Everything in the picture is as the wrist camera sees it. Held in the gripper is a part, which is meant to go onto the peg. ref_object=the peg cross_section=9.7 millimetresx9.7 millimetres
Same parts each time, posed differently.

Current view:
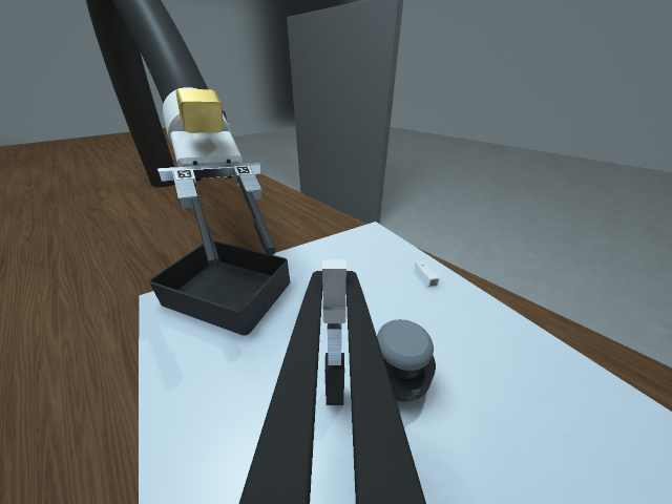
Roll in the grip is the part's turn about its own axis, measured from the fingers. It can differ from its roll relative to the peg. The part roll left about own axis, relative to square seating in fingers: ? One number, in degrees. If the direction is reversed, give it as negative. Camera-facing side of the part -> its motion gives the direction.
0

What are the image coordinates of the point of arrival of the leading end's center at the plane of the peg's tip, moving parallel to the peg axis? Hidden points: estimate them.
[334, 321]

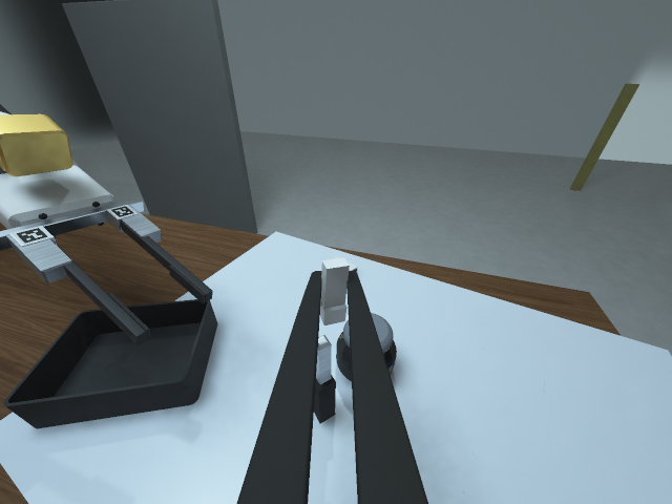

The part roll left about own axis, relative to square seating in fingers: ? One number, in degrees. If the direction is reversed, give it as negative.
-19

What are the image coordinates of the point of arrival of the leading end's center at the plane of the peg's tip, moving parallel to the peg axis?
[331, 335]
